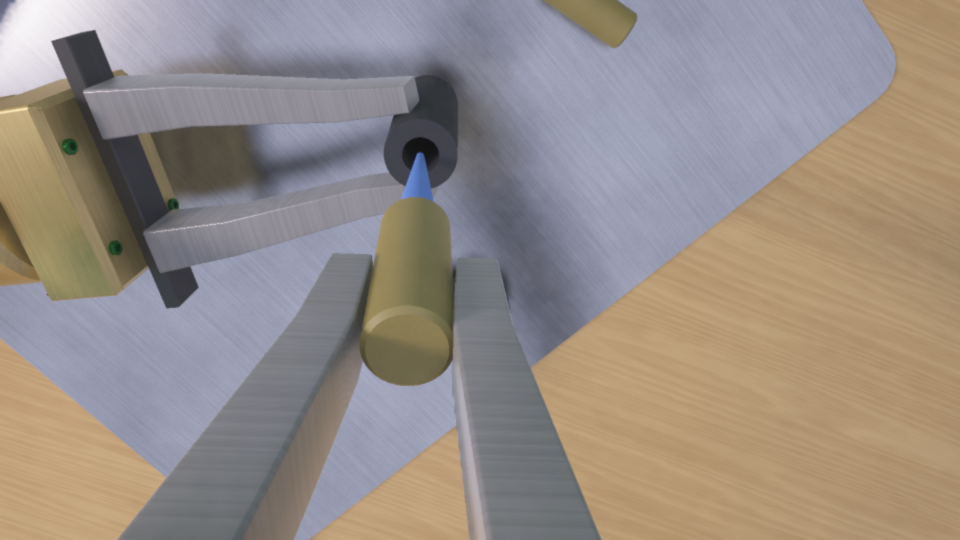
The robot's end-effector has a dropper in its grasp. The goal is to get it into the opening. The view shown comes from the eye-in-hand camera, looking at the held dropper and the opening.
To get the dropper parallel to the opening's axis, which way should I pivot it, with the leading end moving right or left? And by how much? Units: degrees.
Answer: 1.5 degrees right

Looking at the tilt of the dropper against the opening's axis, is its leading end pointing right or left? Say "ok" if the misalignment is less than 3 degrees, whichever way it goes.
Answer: ok

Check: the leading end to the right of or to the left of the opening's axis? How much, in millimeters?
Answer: 0 mm

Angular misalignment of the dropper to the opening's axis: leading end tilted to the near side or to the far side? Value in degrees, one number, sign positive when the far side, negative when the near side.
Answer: 1.4

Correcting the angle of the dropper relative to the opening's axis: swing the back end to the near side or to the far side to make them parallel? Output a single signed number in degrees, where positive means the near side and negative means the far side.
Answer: -1.4

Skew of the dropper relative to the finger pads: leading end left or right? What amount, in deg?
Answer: 2.9 degrees left
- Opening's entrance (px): (420, 155)
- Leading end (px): (420, 156)
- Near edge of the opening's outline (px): (423, 137)
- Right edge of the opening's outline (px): (439, 158)
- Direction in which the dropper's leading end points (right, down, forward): [-0.05, -0.45, 0.89]
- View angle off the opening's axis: 19.1 degrees
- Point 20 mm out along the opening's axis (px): (416, 180)
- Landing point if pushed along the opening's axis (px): (420, 155)
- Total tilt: 2.0 degrees
